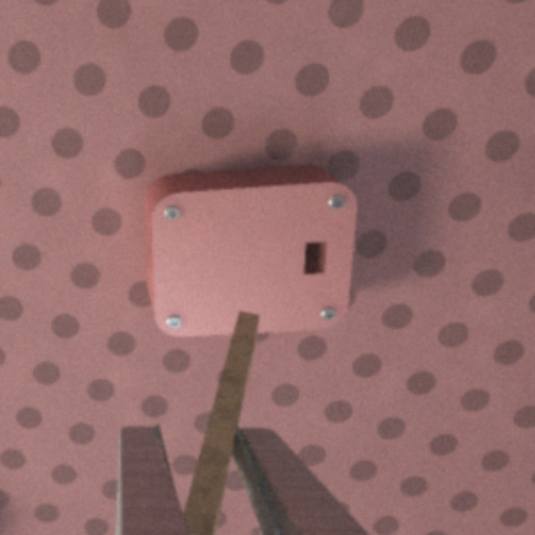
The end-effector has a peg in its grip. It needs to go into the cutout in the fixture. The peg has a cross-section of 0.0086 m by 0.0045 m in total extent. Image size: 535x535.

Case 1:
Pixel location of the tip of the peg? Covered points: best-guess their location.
(247, 329)
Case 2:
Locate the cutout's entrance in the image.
(315, 258)
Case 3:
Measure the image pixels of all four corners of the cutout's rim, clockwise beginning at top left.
(305, 242), (327, 241), (324, 273), (303, 274)
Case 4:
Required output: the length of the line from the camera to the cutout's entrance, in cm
19.3 cm
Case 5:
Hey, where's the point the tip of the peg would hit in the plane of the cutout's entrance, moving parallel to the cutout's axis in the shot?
(215, 263)
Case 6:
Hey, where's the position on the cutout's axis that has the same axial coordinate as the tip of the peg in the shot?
(370, 324)
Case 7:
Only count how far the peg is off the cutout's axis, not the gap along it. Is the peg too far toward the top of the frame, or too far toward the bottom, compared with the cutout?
Too far toward the bottom
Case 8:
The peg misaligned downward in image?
Yes
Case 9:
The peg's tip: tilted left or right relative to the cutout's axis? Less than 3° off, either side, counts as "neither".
right
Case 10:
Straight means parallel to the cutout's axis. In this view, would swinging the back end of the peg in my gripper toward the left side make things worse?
Yes
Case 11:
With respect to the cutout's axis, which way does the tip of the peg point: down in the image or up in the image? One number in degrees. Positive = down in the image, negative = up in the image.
-2
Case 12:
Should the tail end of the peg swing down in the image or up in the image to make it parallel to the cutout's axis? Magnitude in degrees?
2° up
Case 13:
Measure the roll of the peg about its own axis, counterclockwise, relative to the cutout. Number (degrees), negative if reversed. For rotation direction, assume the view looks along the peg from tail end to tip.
-6
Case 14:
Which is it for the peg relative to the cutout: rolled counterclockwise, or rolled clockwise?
clockwise
